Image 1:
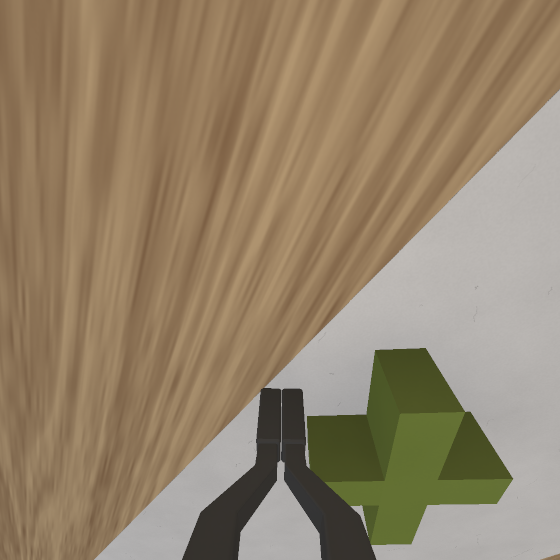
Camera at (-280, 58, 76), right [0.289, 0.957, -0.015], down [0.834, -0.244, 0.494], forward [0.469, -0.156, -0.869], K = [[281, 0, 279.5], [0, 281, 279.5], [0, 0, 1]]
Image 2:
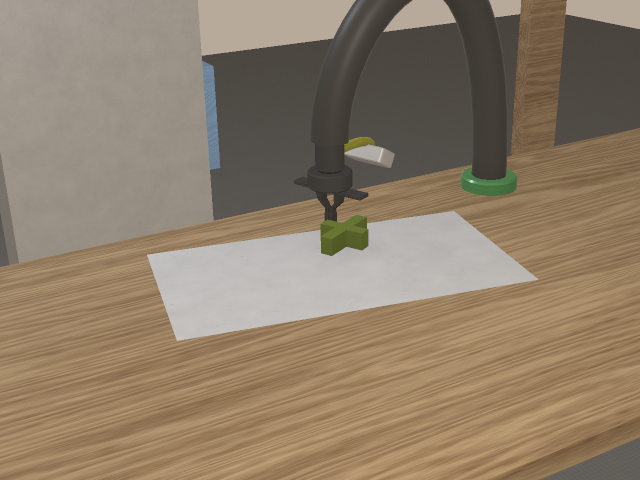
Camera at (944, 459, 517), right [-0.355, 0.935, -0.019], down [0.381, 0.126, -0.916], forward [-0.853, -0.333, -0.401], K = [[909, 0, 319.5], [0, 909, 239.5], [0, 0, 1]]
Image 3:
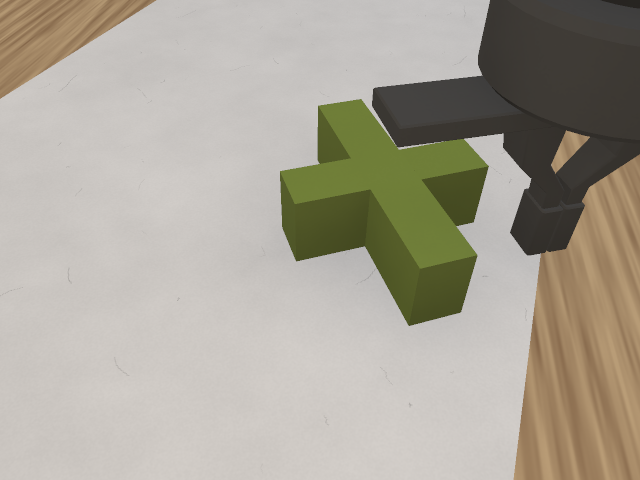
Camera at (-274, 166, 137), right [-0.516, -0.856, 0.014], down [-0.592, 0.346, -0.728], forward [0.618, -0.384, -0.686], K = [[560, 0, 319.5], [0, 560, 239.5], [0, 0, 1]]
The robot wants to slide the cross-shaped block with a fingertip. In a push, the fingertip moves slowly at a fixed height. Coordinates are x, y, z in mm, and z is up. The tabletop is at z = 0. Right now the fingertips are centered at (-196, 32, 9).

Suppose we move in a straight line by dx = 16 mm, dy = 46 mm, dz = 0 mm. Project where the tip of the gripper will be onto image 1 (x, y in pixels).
(415, 403)

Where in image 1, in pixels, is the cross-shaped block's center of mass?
(394, 456)

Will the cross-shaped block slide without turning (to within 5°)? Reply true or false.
false

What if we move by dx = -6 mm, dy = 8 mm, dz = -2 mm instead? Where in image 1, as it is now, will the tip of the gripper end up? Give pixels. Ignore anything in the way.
(298, 379)

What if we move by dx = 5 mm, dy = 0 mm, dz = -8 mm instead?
(285, 389)
